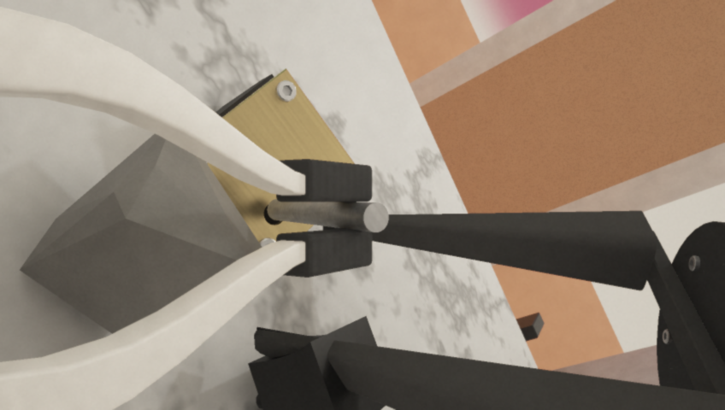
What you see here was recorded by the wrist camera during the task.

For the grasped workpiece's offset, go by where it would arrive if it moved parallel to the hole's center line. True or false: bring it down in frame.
True
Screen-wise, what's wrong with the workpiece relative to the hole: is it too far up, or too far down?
It's too far up on the screen.
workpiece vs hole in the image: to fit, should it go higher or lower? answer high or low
low
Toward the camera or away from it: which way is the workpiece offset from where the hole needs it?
Toward
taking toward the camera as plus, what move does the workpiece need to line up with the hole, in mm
-2.3 mm
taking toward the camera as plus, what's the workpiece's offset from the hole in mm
+2.3 mm
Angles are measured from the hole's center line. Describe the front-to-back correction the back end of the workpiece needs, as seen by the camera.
Leaning toward the camera
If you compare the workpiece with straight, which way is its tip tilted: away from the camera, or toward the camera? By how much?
Toward the camera, 2 degrees
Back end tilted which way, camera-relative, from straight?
Away from the camera.
